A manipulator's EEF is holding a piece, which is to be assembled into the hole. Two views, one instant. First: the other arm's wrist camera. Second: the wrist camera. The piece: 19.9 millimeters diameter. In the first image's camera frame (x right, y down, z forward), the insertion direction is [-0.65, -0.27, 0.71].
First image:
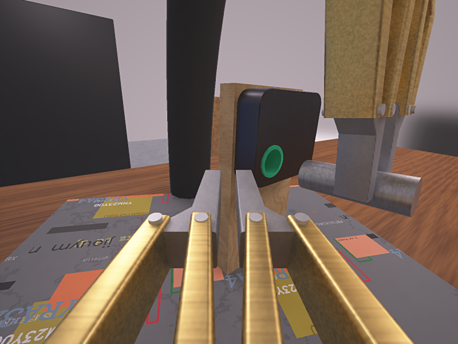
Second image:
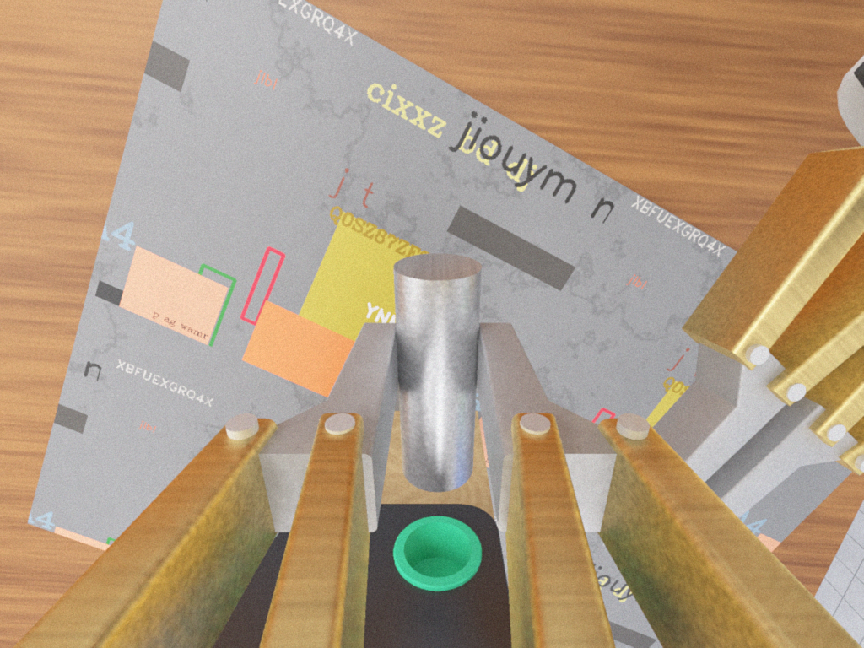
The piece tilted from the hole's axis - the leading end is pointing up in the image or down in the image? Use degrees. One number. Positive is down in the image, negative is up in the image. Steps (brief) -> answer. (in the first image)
Leading end at (306, 174)
50 mm back along its center line: (395, 193)
If it were straight, that would be at (393, 201)
The difference has a component of 8.0 px up in the image
At about 1.95 px/mm, that's 8.0 / 1.95 = 4.1 mm
Its tail end leans asin(4.1 / 50) = 5° that way, so its leading end points down in the image
Answer: +5
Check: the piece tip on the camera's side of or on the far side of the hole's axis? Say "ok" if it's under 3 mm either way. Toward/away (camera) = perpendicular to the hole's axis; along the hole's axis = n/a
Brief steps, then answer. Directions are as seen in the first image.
The first image: leading end at (306, 174), hole at (273, 162)
The second image: leading end at (437, 465), hole at (437, 547)
Let g be the gap along the axis, d the offset away from the first image's camera, and s the offset downward in the first image
s ≈ 1.5 mm
In the first image it looks 23.6 mm out along the axis: 0.82 g + 0.57 d = 23.6
In the second image it looks 0.0 mm across the axis (right is positive): -0.94 d + 0.33 s = 0.0
Solving: g = 28.4 mm, d = 0.5 mm
Answer: ok
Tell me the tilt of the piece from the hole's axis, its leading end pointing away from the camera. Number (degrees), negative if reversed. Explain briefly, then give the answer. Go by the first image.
If it were straight, the piece would be seen about 64° from end-on
It's seen about 62° from end-on
Its tail end leans 64 - 62 = 2° towards the camera, so its leading end points away from the camera
Answer: +2
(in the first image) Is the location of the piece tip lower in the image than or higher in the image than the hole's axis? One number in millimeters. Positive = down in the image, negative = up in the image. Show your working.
Leading end at (306, 174), hole at (273, 162)
Gap along the axis ≈ 28.5 mm
Pushed straight in, it lands at (273, 163)
Its miss has a component of 1.9 px down in the image
Scale that way ≈ 1.28 px/mm
Offset = 1.9 / 1.28 = 1.5 mm
Answer: +1.5
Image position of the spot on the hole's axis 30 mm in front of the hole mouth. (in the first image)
(308, 172)
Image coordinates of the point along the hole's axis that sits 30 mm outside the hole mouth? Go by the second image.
(437, 464)
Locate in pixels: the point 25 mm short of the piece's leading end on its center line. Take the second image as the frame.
(437, 389)
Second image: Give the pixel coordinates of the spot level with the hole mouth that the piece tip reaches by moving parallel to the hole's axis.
(437, 543)
